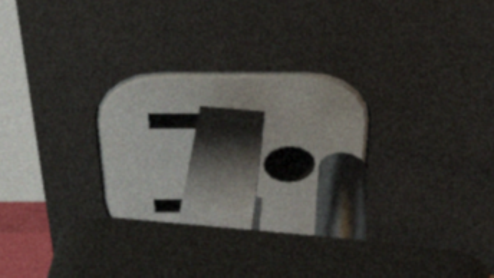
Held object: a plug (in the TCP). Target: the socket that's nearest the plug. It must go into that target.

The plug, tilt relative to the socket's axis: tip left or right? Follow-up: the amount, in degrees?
right, 6°
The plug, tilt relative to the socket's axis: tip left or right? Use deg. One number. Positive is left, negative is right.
-6
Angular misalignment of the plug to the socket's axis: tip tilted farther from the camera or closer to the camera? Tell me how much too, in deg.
closer, 2°
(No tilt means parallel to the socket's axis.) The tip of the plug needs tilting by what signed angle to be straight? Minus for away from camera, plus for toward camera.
-2°
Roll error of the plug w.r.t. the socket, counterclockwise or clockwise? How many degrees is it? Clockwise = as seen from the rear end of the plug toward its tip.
clockwise, 1°
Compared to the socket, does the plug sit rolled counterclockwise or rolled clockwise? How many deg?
clockwise, 1°
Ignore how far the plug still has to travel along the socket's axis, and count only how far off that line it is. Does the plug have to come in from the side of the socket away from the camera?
No
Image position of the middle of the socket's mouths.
(233, 164)
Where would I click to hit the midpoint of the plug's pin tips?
(283, 159)
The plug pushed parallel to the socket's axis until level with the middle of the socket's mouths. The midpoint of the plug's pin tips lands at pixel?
(282, 131)
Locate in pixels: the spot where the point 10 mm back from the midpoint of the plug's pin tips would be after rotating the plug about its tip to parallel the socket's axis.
(286, 241)
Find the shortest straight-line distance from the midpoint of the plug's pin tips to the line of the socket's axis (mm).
7 mm
